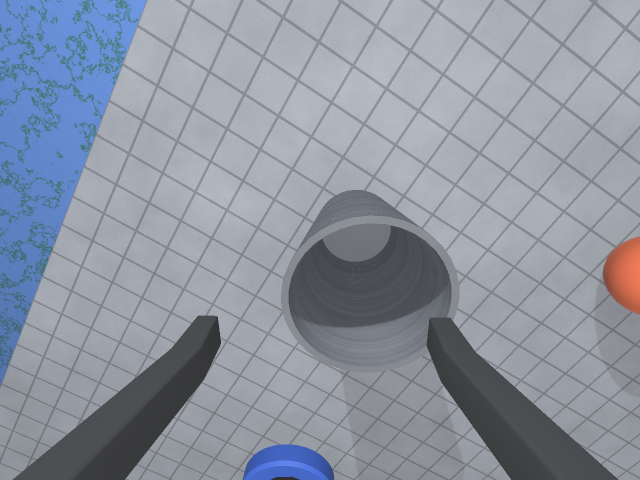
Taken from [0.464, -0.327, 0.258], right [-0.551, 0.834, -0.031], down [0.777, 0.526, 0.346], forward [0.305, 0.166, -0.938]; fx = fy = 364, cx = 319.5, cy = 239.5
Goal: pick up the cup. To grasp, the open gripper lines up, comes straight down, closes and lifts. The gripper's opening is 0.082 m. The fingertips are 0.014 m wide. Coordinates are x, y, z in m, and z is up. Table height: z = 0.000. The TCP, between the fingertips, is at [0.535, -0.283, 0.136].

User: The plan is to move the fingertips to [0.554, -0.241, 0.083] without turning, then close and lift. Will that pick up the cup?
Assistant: No.

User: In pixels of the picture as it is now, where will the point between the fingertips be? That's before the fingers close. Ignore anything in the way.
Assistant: [368, 336]
